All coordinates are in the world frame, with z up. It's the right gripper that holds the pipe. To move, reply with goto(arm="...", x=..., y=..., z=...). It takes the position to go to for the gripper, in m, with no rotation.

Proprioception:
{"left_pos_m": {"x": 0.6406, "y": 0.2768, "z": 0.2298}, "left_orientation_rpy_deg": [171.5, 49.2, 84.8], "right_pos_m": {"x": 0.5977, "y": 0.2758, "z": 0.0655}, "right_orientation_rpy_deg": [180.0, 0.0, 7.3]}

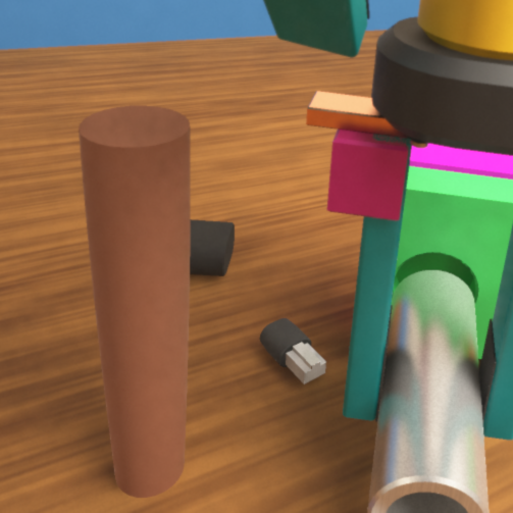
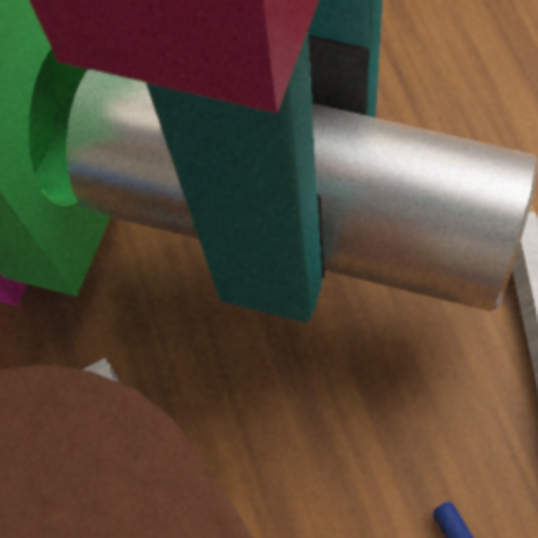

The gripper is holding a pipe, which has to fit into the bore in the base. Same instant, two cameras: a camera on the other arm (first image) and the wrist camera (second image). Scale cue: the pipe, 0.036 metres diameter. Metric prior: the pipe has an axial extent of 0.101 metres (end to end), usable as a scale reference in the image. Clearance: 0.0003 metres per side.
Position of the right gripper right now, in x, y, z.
{"x": 0.5977, "y": 0.2758, "z": 0.0655}
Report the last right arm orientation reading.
[180.0, 0.0, 7.3]
